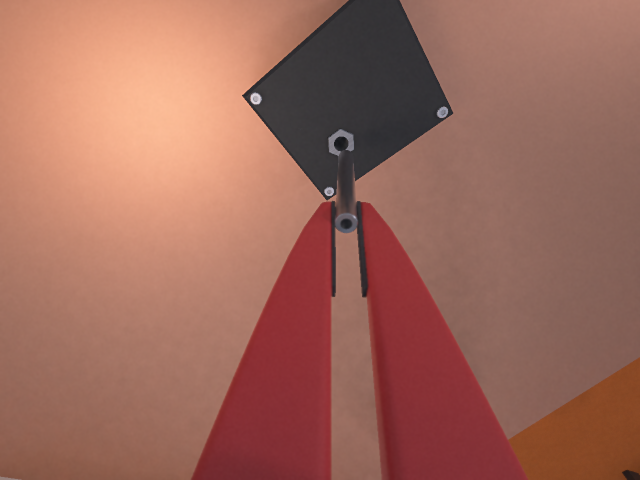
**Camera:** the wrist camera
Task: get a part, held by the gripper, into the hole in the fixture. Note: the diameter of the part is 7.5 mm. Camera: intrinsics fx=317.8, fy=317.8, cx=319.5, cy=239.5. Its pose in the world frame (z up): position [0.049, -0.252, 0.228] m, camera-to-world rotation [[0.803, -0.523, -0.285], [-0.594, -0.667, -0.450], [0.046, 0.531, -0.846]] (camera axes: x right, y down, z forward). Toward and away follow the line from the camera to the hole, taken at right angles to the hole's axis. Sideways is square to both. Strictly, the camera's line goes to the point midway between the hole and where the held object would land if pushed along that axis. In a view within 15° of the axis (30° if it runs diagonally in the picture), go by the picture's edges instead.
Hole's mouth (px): [341, 143]
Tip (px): [345, 157]
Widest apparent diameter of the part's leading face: 15 px
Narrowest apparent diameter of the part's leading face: 14 px
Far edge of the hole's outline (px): [343, 150]
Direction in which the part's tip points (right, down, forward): [0.07, -0.53, 0.84]
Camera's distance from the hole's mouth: 19.0 cm
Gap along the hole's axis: 23 mm
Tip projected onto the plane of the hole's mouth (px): [341, 144]
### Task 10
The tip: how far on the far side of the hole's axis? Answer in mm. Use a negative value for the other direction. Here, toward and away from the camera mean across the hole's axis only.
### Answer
0
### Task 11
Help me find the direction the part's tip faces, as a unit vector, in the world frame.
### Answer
[0.09, -0.07, -0.99]
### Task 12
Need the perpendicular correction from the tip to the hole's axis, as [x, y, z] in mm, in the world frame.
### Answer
[0.2, 0.4, 0.0]
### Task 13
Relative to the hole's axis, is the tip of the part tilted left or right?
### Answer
Right
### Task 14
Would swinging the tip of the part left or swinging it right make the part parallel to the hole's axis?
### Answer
Left
